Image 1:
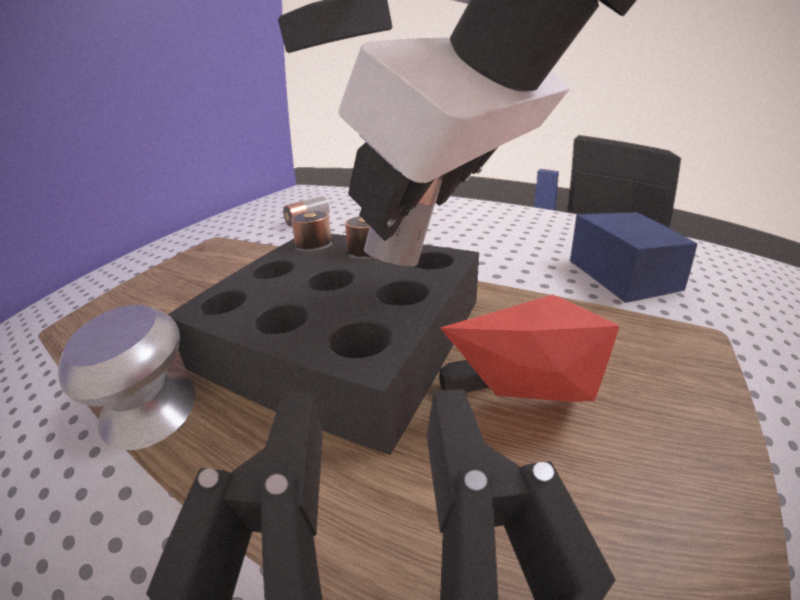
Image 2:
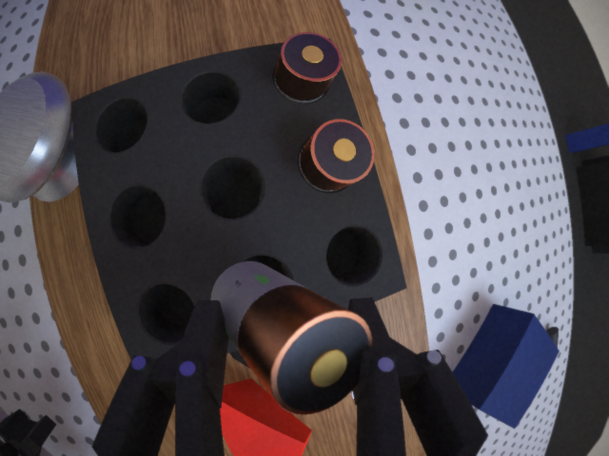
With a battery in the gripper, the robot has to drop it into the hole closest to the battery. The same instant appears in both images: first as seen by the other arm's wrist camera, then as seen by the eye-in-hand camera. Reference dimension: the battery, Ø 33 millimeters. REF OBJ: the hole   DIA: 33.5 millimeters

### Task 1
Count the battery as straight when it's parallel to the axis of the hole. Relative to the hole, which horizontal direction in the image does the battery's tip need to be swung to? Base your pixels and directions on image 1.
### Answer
Right
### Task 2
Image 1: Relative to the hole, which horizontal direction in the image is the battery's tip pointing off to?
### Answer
Left
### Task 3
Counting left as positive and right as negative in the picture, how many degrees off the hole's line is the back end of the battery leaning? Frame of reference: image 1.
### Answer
-17.7°
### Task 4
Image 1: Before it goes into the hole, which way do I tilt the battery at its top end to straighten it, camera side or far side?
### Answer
Camera side
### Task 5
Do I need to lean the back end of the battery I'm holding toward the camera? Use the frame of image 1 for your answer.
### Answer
Yes.
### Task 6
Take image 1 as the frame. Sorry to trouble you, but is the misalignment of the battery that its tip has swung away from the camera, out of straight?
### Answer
No
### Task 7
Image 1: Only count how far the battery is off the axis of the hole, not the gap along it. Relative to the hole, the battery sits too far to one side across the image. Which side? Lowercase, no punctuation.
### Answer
left
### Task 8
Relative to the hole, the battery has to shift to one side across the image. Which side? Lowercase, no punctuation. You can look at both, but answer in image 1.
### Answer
right
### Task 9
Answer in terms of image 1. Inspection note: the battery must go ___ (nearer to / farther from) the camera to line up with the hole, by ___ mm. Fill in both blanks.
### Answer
Farther from, 6 mm
